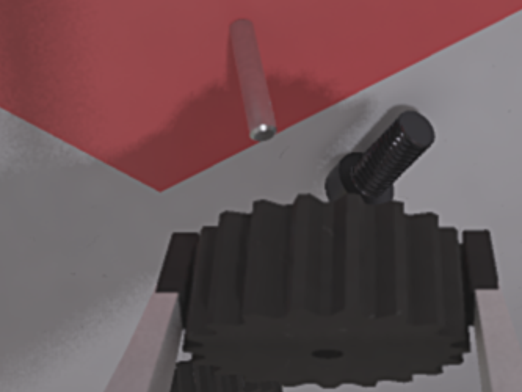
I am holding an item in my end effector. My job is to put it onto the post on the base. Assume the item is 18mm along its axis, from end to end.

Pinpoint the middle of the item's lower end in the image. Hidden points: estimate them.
(330, 249)

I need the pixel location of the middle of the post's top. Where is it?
(264, 135)

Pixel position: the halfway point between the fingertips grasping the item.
(331, 246)

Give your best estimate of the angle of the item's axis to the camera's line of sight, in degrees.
69 degrees

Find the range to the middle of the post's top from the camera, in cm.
16.2 cm

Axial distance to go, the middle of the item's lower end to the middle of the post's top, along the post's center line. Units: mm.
23.2 mm

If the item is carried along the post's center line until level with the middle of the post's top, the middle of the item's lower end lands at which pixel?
(303, 139)

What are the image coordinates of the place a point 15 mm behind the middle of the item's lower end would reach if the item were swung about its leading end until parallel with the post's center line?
(351, 333)

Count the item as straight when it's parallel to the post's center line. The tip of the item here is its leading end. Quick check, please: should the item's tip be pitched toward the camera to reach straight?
No

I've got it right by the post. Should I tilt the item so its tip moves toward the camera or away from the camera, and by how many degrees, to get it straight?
Tip away from the camera, 2°

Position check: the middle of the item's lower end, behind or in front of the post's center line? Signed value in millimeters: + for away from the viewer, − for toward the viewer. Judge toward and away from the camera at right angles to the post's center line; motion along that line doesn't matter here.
5.0

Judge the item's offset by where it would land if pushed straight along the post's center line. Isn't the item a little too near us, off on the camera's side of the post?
No

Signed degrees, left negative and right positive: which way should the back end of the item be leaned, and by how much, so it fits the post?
+15°

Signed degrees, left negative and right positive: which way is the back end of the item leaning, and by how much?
-15°
